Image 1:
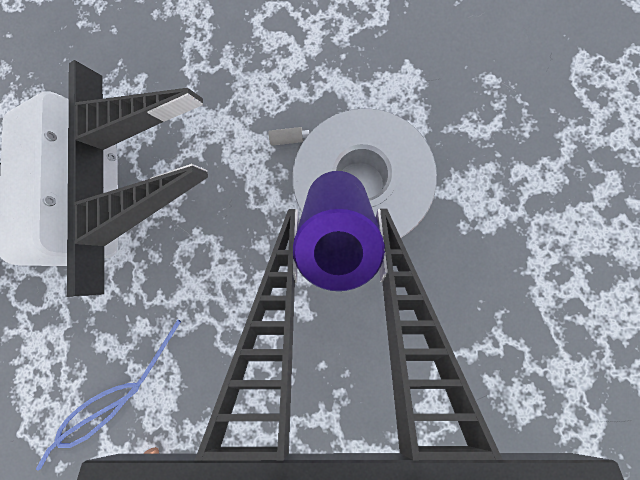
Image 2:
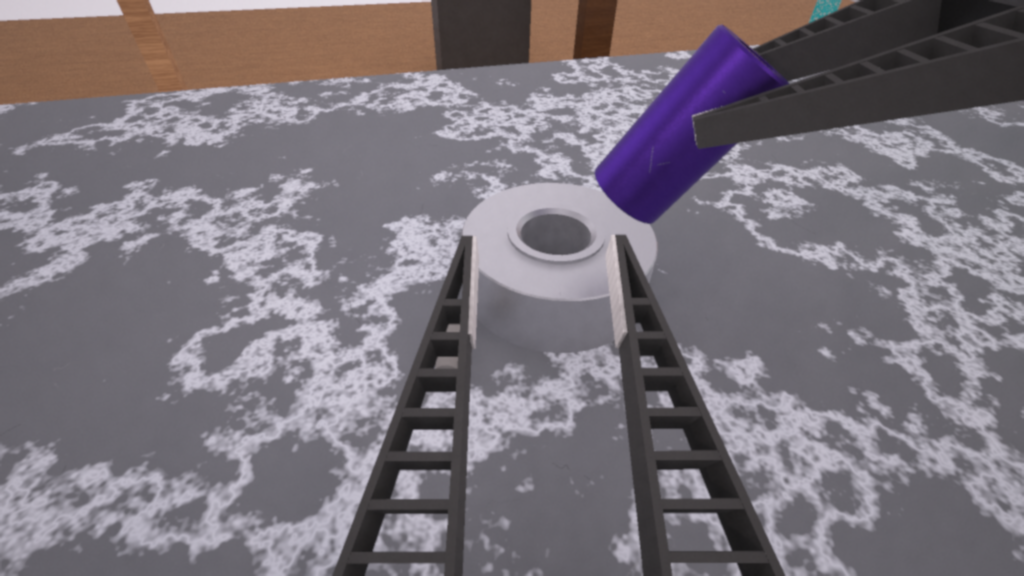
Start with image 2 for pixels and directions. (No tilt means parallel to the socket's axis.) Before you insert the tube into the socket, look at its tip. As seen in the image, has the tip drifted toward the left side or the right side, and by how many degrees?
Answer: The left side, 30.8 degrees
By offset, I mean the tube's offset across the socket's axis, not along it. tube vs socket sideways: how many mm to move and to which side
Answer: 25.0 mm, left
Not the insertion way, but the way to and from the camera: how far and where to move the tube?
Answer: 12.5 mm farther from the camera
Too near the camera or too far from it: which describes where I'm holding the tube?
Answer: Too near the camera.
